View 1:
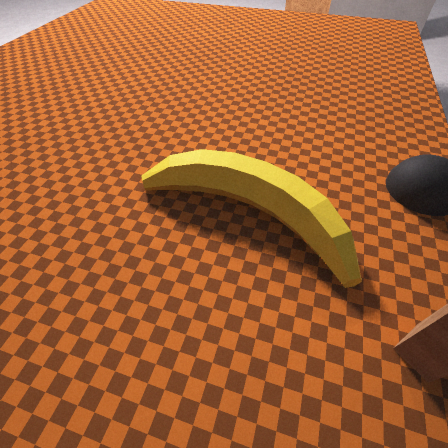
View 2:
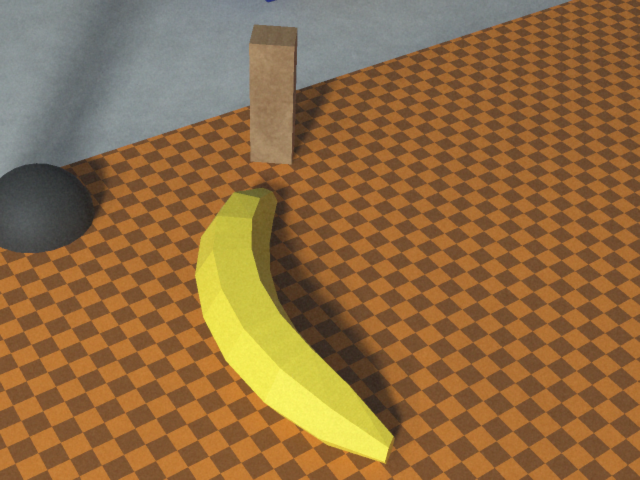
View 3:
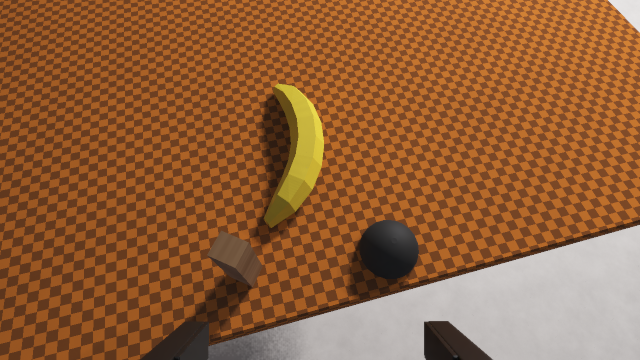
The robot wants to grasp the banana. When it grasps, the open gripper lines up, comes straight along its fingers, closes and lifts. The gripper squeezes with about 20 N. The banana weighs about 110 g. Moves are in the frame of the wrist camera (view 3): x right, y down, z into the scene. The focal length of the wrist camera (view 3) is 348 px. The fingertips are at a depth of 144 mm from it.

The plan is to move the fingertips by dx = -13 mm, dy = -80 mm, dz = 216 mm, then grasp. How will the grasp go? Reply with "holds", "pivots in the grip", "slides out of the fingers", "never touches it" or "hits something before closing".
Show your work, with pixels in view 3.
Open fingertips: [263, 166] and [349, 166]
Their height above the table: 10 mm
Way in: clear.
The fingers overlap it by 25 mm from their tips.
Width at the pads: 38 mm
Once gripped, the pads press on it about 10° from head-on.
Weight: about 110 g
Center of mass: [299, 144]
The pads can hold that.
Answer: holds

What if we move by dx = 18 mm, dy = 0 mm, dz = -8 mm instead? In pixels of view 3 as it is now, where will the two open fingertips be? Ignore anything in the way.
[248, 348] and [474, 347]

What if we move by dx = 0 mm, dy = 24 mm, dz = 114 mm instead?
[258, 301] and [378, 301]

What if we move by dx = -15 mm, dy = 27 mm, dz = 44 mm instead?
[207, 352] and [372, 352]
